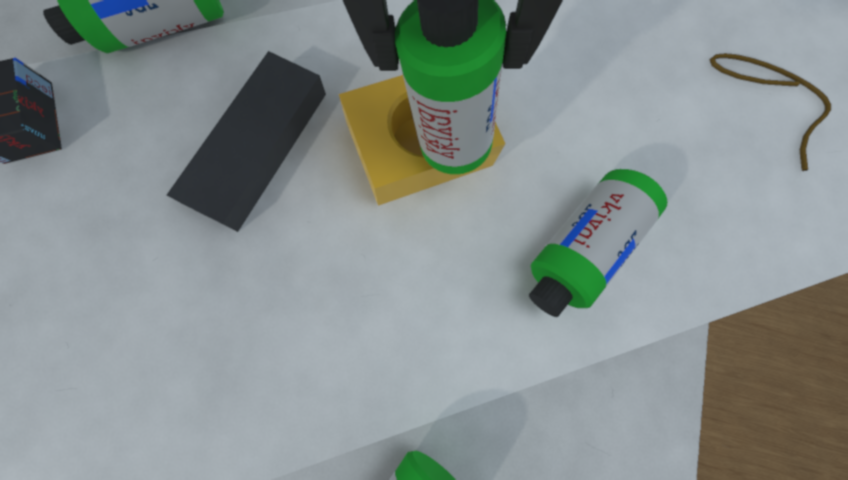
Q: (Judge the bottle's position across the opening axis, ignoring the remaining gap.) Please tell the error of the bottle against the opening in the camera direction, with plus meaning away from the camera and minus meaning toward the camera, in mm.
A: -12.4 mm

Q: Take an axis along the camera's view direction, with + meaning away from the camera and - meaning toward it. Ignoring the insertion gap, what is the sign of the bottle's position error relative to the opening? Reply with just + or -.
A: -

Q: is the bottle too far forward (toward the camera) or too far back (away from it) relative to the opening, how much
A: too far forward, 12.4 mm

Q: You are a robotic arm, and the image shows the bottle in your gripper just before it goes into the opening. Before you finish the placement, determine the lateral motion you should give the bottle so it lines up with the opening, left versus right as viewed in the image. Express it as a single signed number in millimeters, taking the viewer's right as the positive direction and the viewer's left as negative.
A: -17.4 mm

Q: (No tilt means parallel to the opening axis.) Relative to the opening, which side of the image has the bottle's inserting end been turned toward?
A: Right
